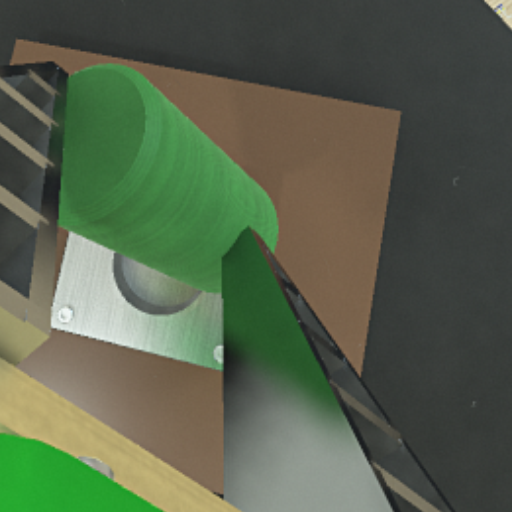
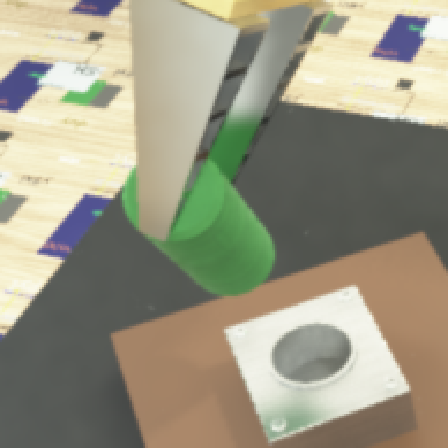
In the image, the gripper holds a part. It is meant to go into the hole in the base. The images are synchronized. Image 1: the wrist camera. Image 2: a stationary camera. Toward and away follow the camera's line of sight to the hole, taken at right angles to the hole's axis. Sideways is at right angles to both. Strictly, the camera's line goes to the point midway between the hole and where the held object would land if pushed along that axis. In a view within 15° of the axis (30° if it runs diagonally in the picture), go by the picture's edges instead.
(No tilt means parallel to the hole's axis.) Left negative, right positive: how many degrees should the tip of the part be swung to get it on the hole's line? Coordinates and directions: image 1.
-23°

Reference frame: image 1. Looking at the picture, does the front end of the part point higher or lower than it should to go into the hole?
lower

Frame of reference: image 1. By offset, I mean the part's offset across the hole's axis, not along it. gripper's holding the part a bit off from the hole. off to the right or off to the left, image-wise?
to the right

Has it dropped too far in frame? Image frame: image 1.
No

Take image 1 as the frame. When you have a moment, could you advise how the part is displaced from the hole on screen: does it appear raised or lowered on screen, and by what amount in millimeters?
Raised, 11 mm
